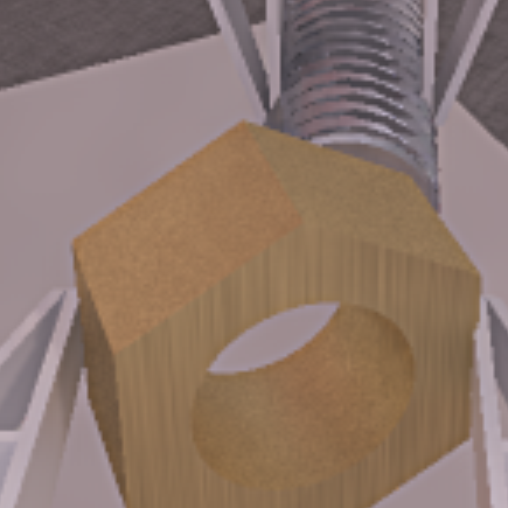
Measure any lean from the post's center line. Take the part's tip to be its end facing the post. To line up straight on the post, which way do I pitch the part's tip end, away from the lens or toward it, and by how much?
Toward the lens, 2°
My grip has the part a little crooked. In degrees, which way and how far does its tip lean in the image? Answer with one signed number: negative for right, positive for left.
21°
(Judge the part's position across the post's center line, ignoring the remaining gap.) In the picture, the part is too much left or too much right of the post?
Too much left
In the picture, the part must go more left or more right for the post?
More right
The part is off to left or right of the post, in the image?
Left
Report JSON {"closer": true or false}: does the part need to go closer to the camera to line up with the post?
{"closer": false}
